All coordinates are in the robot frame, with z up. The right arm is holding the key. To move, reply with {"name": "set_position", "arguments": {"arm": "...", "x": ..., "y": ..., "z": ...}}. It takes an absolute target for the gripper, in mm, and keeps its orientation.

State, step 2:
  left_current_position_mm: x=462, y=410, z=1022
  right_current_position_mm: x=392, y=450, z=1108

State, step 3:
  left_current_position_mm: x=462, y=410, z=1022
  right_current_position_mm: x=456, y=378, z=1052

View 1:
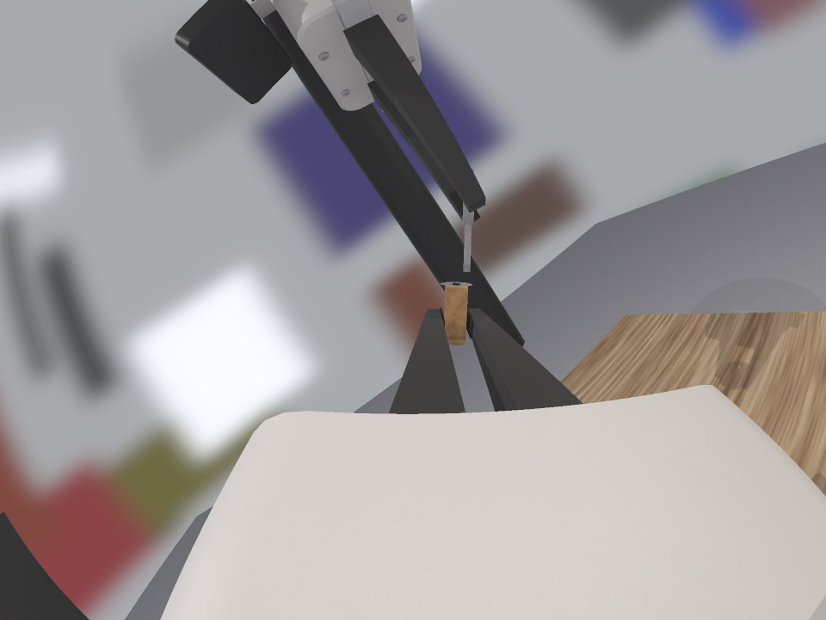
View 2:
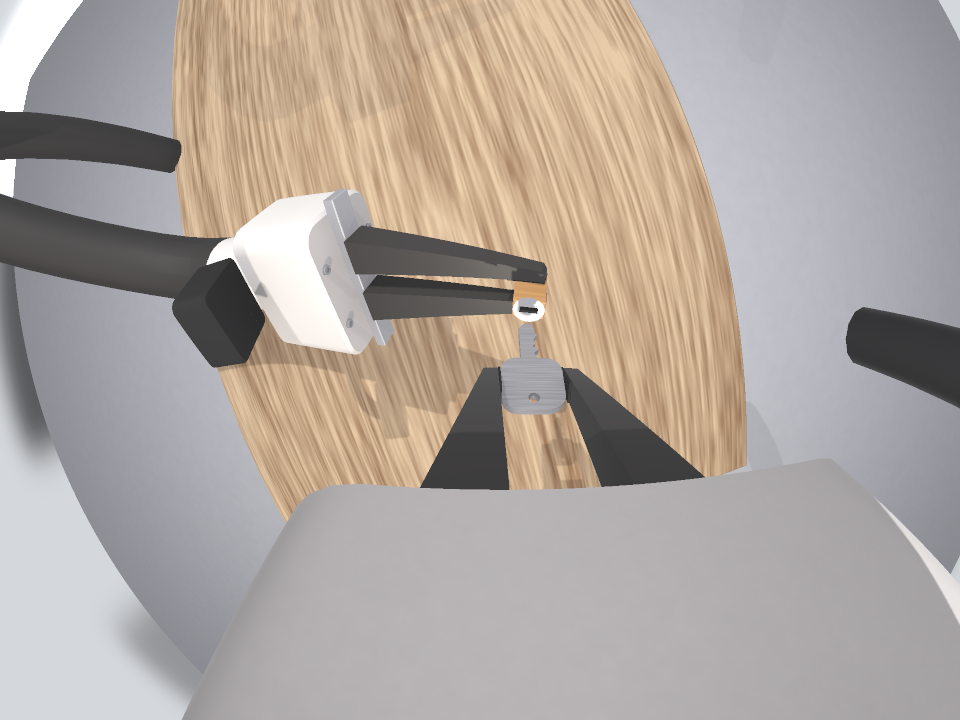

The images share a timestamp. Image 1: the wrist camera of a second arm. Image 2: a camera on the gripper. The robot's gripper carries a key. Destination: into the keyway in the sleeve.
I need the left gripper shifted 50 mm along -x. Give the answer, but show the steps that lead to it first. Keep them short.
Now at x=462, y=410, z=1022
Move by x=-50, y=0, z=0
x: 462 - 50 = 412
y: 410 + 0 = 410
z: 1022 + 0 = 1022
Answer: {"name": "set_position", "arguments": {"arm": "left", "x": 412, "y": 410, "z": 1022}}
